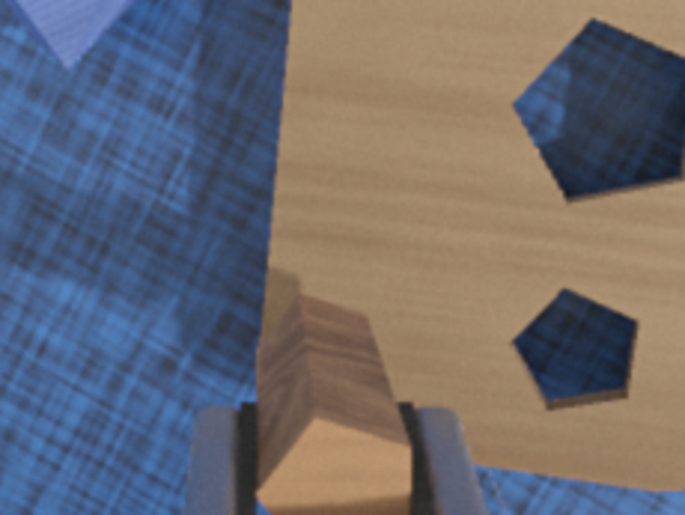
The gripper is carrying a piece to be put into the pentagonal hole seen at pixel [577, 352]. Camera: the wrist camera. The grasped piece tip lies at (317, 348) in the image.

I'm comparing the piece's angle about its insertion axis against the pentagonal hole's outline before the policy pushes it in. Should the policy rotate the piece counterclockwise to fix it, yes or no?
No.
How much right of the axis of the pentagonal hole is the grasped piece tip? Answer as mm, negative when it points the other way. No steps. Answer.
-32.1
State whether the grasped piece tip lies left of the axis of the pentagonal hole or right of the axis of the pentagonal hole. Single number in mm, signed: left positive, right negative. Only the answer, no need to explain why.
+32.1
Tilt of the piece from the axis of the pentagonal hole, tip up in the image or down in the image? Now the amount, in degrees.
up, 1 deg
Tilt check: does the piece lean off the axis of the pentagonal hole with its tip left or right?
left
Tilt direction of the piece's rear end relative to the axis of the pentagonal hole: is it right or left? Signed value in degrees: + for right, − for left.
+11
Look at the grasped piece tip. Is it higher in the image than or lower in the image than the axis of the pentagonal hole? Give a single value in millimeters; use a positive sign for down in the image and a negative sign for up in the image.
-2.3
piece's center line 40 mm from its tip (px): (335, 461)
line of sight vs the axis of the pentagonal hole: 15 deg
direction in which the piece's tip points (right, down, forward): [0.00, -0.20, 0.98]
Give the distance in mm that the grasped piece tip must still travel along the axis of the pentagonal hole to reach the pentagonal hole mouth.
Unclear when looking along the axis: roughly 0 to 16 mm. A side view would settle it.
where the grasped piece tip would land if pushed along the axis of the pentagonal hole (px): (330, 325)
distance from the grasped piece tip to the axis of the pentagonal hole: 32.1 mm
